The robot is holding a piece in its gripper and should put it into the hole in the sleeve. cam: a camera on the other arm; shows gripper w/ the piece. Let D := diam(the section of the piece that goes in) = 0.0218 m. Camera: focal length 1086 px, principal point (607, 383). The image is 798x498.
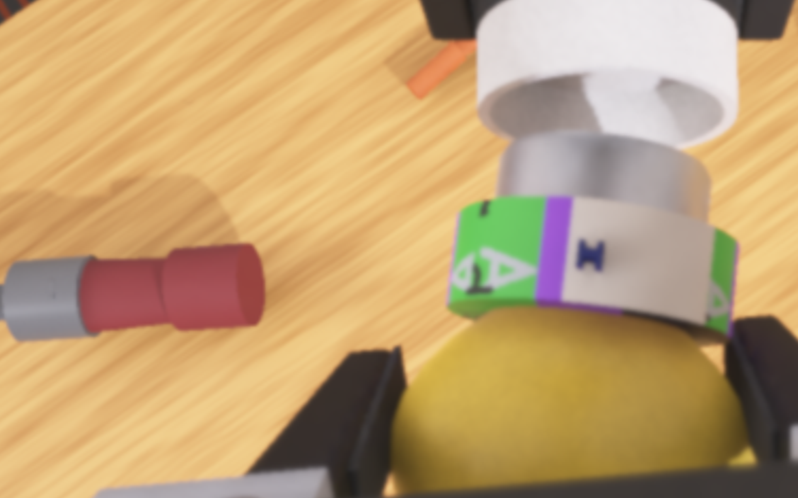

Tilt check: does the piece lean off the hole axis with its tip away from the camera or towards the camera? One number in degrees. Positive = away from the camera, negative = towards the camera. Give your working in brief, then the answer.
If it were straight, the piece would be seen about 73° from end-on
It's seen about 74° from end-on
Its tail end leans 74 - 73 = 1° away from the camera, so its tip points towards the camera
=> -1
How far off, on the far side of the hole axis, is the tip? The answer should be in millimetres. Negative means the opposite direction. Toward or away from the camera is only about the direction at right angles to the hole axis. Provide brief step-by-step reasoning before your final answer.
Tip at (606, 164), hole at (607, 117)
Gap along the axis ≈ 6.3 mm
Pushed straight in, it lands at (606, 104)
Its miss has a component of 12.3 px towards the camera
Scale that way ≈ 3.36 px/mm
Offset = 12.3 / 3.36 = 3.7 mm
=> -3.7
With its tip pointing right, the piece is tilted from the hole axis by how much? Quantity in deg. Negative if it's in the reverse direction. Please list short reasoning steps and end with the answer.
Tip at (606, 164)
30 mm back along its center line: (573, 457)
If it were straight, that would be at (606, 459)
The difference has a component of 33.6 px left
At about 10.07 px/mm, that's 33.6 / 10.07 = 3.3 mm
Its tail end leans asin(3.3 / 30) = 6° that way, so its tip points right
=> 6
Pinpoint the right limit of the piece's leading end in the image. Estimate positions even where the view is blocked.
(707, 175)
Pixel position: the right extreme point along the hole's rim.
(724, 117)
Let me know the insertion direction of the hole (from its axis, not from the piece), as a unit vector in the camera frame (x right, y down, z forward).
[0.00, -0.99, 0.10]
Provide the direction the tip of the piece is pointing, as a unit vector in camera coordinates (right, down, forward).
[0.11, -0.99, 0.09]
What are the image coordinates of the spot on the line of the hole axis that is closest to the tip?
(607, 175)
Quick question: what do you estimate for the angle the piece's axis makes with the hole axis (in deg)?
6
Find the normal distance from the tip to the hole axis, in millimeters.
3.7
